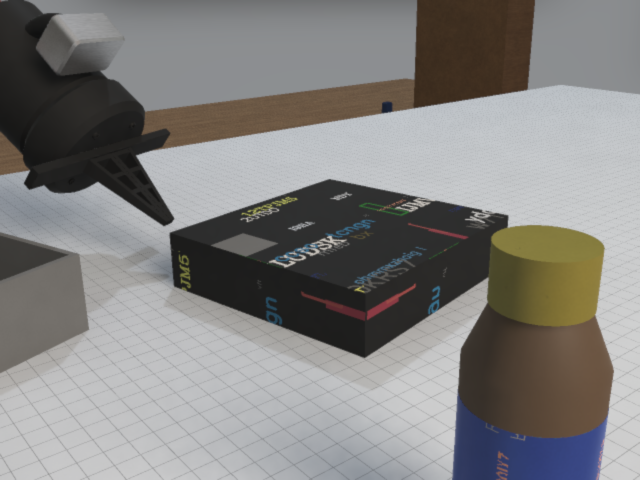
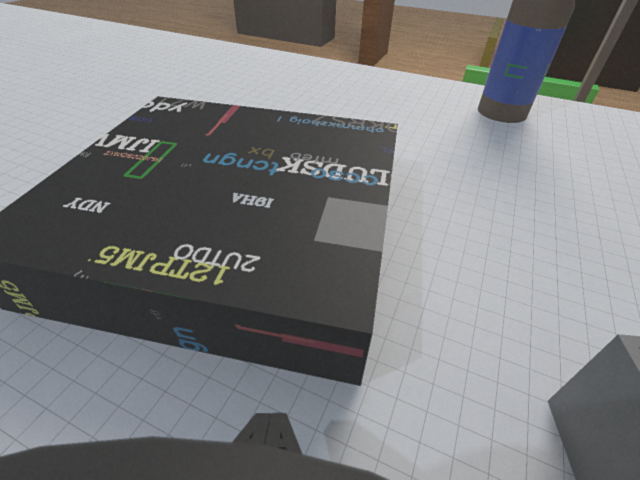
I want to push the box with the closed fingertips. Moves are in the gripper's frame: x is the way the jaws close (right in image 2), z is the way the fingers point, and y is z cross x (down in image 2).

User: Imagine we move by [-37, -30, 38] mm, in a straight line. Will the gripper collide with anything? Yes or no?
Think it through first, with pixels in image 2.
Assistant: Path of the gripper's tip: [271, 420] to [177, 279]
Height above the table: 29 mm to 29 mm
After 42 mm, a finger hits the box at [213, 309].
Answer: Yes
